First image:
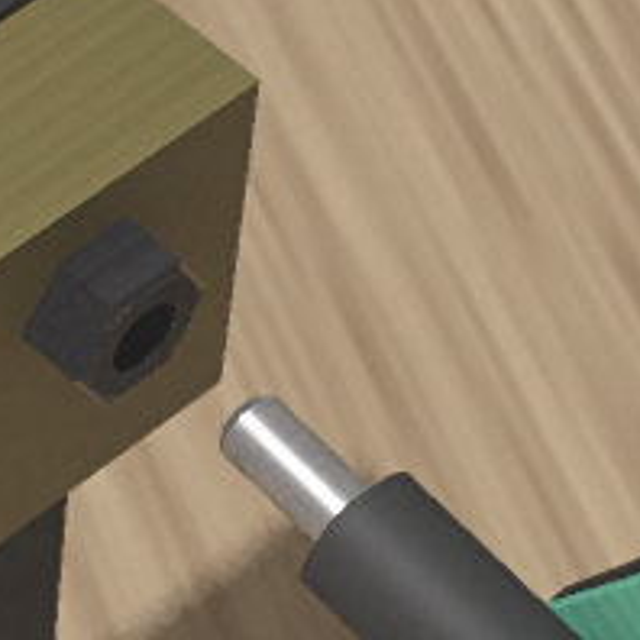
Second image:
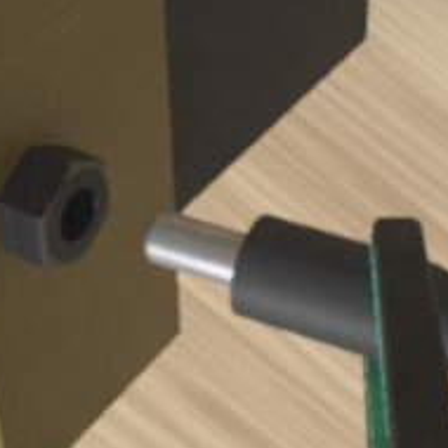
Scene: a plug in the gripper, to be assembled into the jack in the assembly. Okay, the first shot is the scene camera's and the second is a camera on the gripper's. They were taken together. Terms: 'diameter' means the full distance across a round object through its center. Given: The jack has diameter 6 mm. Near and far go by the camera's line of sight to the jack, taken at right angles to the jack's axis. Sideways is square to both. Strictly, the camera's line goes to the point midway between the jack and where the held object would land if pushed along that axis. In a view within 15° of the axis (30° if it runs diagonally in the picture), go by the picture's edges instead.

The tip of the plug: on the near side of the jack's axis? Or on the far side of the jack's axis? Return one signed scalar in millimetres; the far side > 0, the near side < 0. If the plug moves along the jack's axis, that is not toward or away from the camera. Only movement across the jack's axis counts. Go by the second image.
0.0

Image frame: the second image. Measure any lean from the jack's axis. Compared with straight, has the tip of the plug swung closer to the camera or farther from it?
closer

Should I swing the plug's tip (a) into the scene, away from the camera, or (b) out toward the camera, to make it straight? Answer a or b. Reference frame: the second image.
a

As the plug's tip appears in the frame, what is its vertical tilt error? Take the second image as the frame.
Tip tilted down

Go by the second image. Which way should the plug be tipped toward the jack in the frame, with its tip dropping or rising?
rising
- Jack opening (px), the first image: (143, 336)
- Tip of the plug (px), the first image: (241, 416)
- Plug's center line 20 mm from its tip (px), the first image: (452, 621)
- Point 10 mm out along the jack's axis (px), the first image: (246, 425)
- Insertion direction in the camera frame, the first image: [-0.62, -0.54, 0.57]
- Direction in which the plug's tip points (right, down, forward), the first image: [-0.62, -0.61, 0.49]
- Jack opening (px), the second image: (77, 214)
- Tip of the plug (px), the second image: (153, 233)
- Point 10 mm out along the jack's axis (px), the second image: (158, 247)
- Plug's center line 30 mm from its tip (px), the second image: (437, 321)
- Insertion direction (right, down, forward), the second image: [-0.87, -0.34, 0.36]
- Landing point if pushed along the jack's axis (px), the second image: (82, 205)
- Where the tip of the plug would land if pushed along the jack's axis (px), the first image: (150, 338)
